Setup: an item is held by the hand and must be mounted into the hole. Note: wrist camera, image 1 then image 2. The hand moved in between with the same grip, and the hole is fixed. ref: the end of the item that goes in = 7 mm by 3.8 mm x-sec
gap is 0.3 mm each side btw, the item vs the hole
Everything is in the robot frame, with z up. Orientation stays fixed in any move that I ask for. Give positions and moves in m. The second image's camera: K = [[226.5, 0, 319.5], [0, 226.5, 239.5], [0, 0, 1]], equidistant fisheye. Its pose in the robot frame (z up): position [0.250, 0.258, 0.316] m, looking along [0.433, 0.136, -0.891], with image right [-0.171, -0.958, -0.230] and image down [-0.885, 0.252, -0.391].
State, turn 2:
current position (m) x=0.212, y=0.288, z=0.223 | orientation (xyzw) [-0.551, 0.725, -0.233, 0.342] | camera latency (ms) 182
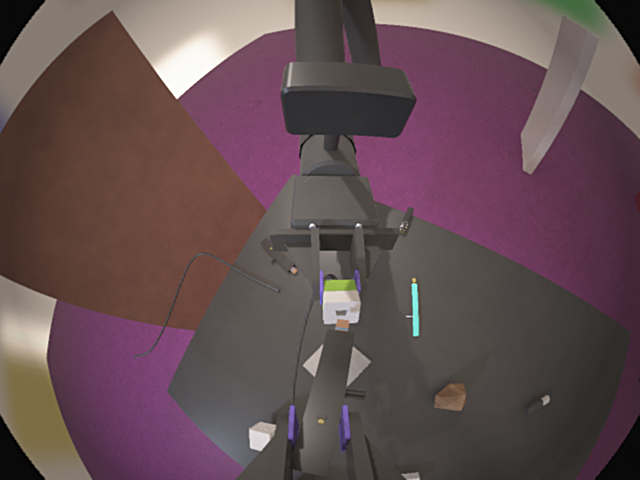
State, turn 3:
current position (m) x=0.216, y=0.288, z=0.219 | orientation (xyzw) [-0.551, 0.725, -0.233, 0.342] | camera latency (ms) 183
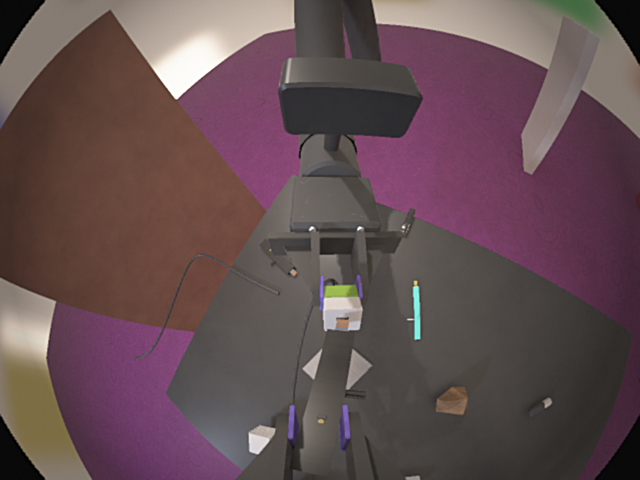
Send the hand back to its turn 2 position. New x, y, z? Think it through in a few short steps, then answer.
Now at x=0.216, y=0.288, z=0.219
Move by x=-0.004, y=0.000, z=0.004
x: 0.216 - 0.004 = 0.212
y: 0.288 + 0.000 = 0.288
z: 0.219 + 0.004 = 0.223
Final answer: x=0.212, y=0.288, z=0.223
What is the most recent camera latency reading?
183 ms
